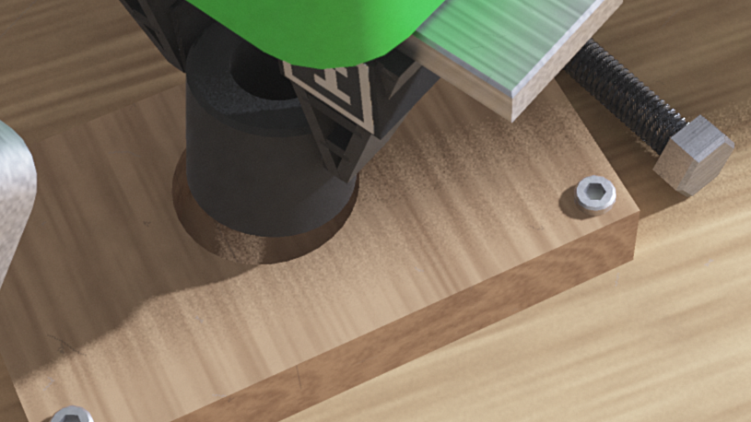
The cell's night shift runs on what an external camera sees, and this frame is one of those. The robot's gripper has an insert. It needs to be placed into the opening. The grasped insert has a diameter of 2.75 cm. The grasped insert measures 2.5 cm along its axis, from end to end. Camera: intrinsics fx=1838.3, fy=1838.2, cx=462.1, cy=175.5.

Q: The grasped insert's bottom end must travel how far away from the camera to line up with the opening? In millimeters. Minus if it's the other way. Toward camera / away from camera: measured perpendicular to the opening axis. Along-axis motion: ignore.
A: 2.0

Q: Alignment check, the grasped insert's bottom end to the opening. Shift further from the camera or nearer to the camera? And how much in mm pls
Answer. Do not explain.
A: further, 2.0 mm

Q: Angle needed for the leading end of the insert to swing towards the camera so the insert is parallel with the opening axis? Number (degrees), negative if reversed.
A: -7

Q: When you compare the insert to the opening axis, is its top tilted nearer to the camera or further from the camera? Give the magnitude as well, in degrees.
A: further, 7°

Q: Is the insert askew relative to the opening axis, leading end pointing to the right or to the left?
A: left

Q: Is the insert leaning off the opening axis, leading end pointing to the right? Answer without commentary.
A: no
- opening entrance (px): (265, 182)
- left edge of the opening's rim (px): (172, 200)
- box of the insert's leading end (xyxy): [186, 107, 355, 237]
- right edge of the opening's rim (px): (357, 165)
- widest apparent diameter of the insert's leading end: 170 px
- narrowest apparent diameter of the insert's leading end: 129 px
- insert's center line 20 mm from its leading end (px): (275, 87)
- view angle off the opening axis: 32°
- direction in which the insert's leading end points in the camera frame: [-0.11, 0.64, 0.76]
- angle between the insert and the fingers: 11°
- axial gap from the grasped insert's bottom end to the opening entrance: 6.4 mm
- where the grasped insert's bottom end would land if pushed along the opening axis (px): (275, 191)
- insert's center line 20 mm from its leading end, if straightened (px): (258, 101)
